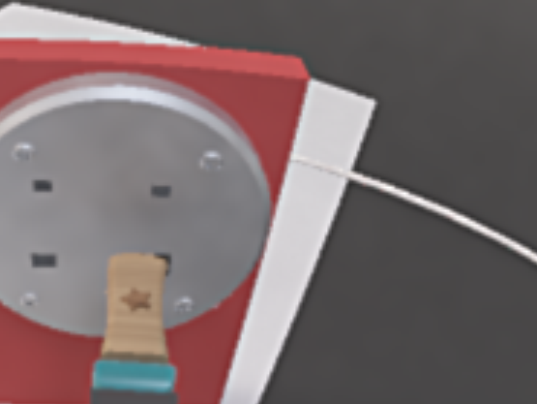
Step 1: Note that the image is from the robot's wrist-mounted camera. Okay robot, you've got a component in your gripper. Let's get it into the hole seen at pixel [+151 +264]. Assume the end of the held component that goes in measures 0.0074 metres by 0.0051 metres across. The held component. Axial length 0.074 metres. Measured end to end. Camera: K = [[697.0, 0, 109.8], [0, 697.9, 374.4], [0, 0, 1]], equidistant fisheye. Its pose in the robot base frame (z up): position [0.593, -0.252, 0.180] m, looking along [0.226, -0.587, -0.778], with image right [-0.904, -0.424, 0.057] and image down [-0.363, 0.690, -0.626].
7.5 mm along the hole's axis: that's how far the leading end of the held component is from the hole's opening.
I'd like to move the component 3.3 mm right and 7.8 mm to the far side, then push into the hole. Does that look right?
No. Swing the component's tail end 3 degrees right and 5 degrees to the far side, pivoting on its tip. Then make that move, and push it straight in.

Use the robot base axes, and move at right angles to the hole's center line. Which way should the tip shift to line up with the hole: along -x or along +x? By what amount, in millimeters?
-x, 3.9 mm

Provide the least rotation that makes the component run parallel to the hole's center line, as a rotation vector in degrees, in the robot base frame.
[-4, -2, 3]

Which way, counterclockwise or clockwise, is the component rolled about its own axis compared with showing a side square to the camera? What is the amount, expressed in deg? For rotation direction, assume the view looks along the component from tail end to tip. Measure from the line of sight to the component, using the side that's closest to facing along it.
Can't tell exactly from this view: somewhere between 27 degrees clockwise and 3 degrees counterclockwise. I'd look again from closer, or from another side.

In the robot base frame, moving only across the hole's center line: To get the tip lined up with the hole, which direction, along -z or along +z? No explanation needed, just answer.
-z

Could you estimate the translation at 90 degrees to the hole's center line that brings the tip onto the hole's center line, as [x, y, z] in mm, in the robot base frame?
[-3.9, -1.9, -7.3]

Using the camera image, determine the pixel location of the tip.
(136, 262)

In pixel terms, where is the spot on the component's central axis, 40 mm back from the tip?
(132, 396)

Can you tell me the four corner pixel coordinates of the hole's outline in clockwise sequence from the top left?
(134, 254), (170, 255), (167, 274), (132, 273)

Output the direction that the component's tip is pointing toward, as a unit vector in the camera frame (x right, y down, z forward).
[0.05, -0.72, 0.69]

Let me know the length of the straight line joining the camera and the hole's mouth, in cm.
16.6 cm

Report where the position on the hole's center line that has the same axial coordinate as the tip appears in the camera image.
(152, 286)

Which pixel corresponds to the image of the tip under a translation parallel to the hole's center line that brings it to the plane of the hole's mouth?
(135, 240)

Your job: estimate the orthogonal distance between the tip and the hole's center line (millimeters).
8.5 mm
